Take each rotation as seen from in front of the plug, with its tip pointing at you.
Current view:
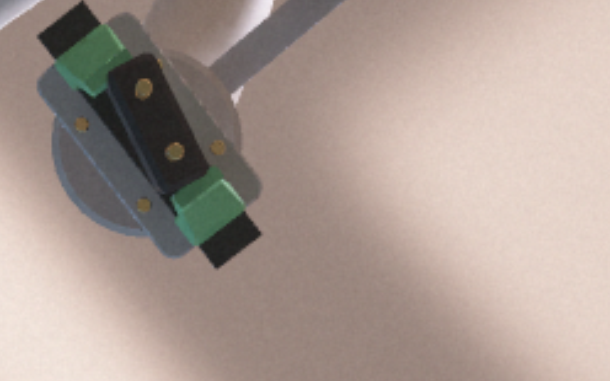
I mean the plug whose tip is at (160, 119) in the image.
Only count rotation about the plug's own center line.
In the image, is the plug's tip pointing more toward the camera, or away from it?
toward
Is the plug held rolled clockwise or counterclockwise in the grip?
clockwise
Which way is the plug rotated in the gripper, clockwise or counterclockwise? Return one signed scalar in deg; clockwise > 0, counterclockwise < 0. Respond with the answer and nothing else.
11
